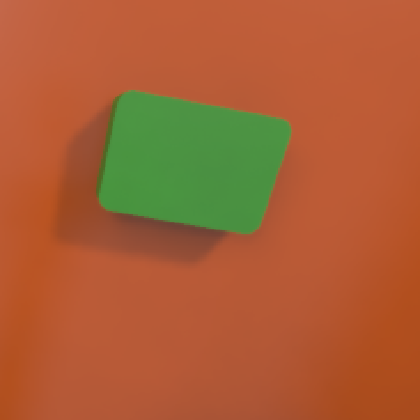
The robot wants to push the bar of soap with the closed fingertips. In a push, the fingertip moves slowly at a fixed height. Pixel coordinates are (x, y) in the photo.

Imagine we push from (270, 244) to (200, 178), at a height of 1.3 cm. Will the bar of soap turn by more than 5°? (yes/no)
no
